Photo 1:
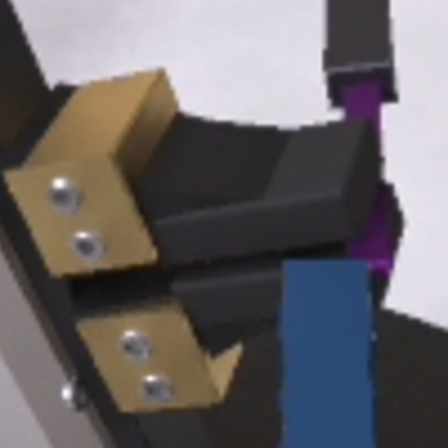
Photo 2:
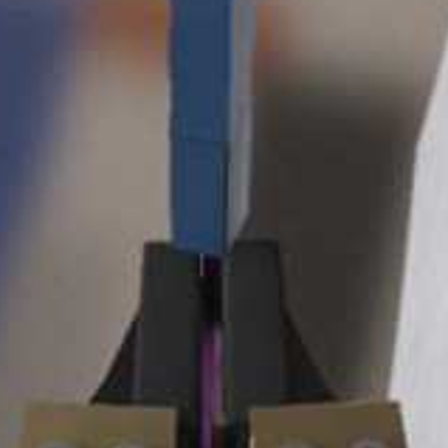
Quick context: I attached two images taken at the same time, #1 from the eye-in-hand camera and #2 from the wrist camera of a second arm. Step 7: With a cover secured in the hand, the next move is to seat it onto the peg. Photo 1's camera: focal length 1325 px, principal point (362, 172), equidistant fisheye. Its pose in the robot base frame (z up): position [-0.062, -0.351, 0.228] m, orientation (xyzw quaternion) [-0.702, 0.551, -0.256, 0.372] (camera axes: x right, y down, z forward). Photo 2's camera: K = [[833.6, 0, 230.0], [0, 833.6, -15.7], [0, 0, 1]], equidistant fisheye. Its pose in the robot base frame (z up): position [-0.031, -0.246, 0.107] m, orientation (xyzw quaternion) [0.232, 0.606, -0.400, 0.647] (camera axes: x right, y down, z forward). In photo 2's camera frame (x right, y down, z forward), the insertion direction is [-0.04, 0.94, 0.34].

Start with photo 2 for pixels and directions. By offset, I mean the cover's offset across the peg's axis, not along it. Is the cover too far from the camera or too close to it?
Too close to the camera, by 5 mm.
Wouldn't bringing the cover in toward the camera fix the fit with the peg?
No
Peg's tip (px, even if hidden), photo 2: (215, 214)
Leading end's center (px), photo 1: (325, 282)
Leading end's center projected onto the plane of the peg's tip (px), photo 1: (325, 276)
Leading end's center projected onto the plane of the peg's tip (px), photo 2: (209, 238)
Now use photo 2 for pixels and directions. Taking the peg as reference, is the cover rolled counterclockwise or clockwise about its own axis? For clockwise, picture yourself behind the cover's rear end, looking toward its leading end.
Clockwise
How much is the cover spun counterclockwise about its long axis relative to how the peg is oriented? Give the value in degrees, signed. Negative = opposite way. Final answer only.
-8
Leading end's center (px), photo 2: (209, 230)
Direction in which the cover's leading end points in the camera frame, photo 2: [-0.02, 0.95, 0.32]
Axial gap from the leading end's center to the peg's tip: 1 mm
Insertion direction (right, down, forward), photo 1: [-0.02, -0.52, 0.85]
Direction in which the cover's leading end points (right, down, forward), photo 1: [-0.03, -0.51, 0.86]
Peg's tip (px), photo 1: (368, 271)
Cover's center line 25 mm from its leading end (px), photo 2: (212, 51)
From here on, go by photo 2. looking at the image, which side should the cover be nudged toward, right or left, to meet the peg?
right
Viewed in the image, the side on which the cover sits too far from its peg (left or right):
Left
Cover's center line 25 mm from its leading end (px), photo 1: (326, 413)
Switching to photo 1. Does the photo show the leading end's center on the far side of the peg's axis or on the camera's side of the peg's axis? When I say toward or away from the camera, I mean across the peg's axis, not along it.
Far side
